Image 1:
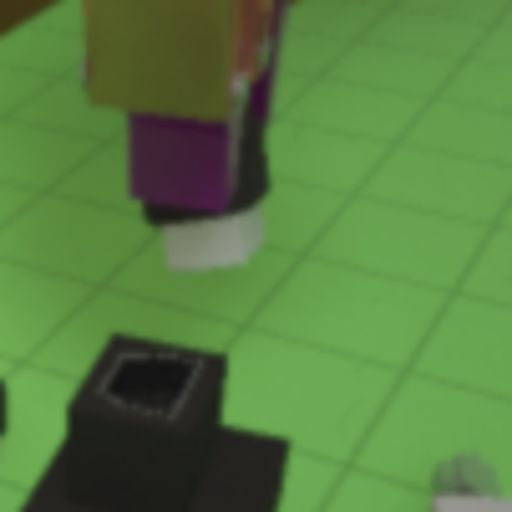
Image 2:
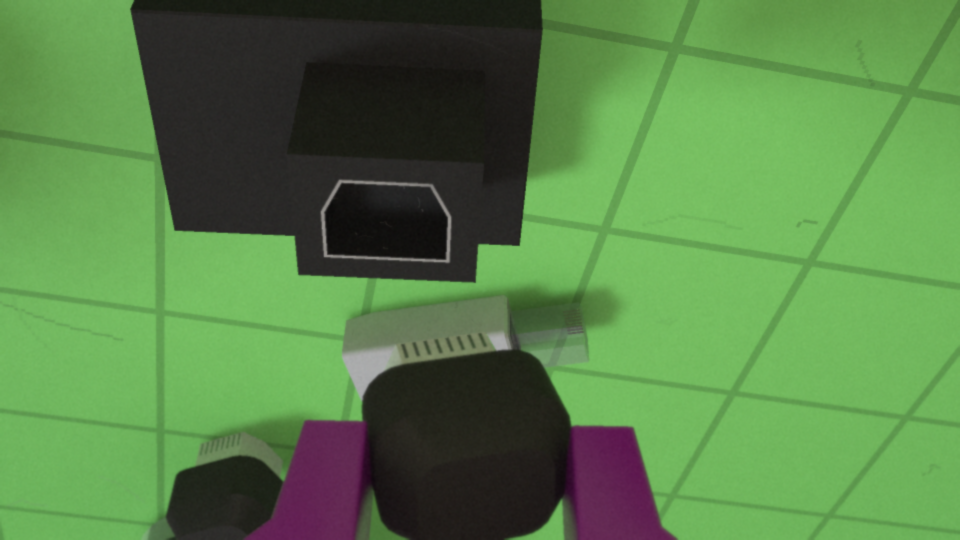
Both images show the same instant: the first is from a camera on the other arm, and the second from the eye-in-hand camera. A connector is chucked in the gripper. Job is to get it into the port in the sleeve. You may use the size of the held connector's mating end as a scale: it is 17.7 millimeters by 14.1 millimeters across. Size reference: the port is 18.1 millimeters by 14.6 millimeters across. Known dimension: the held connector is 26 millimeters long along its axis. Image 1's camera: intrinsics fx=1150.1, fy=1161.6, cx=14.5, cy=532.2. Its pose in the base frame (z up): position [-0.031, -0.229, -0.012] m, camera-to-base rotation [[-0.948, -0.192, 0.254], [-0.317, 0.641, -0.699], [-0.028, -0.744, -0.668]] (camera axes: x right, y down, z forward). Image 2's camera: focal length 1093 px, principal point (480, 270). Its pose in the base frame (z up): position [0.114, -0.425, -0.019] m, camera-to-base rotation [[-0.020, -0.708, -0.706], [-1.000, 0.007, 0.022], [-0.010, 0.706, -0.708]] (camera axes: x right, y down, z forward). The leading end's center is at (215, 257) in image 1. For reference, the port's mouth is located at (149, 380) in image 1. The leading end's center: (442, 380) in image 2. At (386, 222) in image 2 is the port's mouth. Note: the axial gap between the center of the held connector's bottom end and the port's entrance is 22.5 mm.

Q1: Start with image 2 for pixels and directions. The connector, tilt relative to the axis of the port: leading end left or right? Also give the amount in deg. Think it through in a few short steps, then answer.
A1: Leading end at (442, 380)
20 mm back along its center line: (475, 469)
If it were straight, that would be at (436, 503)
The difference has a component of 35.0 px right
At about 8.04 px/mm, that's 35.0 / 8.04 = 4.4 mm
Its back end leans asin(4.4 / 20) = 13° that way, so its leading end points left
Answer: Left, 13°

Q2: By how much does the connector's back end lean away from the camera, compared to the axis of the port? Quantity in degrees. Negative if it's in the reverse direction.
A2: -18

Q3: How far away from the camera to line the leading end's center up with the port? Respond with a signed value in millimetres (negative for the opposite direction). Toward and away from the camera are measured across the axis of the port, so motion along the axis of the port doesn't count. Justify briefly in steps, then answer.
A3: Image 2: leading end at (442, 380), port at (386, 222)
Image 1: leading end at (215, 257), port at (149, 380)
Let g be the gap along the axis, d the offset away from image 2's camera, and s the offset to the right in image 2
s ≈ 9.6 mm
In image 2 it looks 20.9 mm out along the axis: 0.68 g + 0.73 d - 0.03 s = 20.9
In image 1 it looks 22.3 mm out along the axis: 0.82 g - 0.18 d + 0.54 s = 22.3
Solving: g = 22.6 mm, d = 8.0 mm
Answer: -8.0

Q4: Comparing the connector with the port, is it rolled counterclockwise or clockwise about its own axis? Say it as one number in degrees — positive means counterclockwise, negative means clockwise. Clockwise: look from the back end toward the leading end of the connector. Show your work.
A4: Across its leading end, its midline runs from (379, 389) to (503, 371)
Matched to the port, that would run from (378, 387) to (503, 372)
So it's rolled about 2° counterclockwise
Answer: 2
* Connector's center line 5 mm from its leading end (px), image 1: (212, 229)
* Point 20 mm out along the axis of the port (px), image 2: (375, 322)
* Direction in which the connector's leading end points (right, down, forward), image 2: [-0.23, -0.46, 0.85]
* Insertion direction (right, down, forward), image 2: [0.01, -0.71, 0.71]
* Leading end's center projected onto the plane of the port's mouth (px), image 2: (447, 265)
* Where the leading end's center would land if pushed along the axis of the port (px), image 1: (205, 363)

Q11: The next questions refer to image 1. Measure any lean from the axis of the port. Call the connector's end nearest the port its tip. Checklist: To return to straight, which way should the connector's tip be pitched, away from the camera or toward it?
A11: The tip should be pitched 17° away from the camera.

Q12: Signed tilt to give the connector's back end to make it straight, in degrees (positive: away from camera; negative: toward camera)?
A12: -17°

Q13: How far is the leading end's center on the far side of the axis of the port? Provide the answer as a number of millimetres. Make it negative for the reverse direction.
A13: 6.9
